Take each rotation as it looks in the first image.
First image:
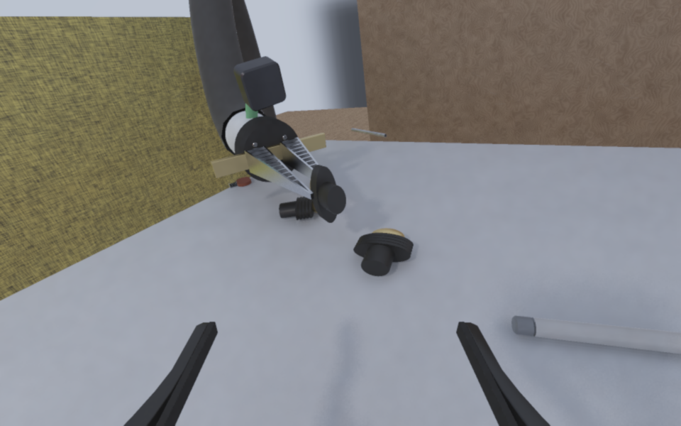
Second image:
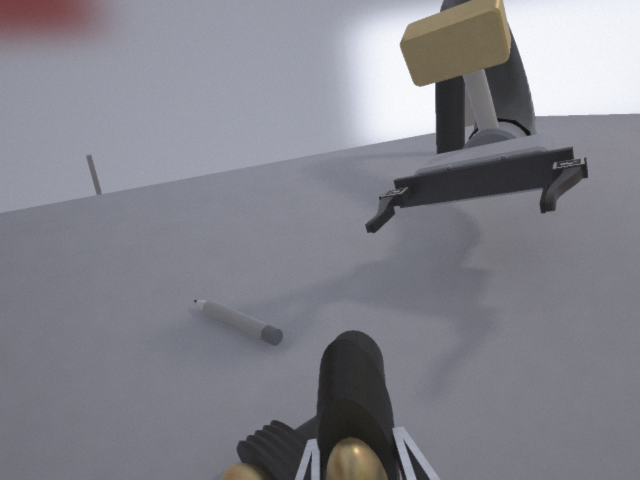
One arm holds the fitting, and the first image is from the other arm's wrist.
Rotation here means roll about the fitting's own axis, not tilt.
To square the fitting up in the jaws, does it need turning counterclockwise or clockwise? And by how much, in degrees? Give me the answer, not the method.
Counterclockwise, 5°
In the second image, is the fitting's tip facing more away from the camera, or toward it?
Away
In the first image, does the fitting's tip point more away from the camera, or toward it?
Toward
